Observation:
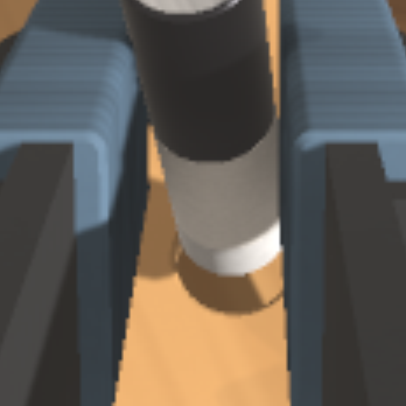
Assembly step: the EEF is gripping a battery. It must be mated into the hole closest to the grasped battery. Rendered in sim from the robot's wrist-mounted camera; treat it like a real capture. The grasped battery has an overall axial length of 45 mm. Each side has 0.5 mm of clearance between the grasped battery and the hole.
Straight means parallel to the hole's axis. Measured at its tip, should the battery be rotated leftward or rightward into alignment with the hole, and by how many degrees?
Leftward, 4°
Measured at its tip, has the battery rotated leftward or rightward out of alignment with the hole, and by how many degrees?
Rightward, 4°
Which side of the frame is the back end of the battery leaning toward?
Left
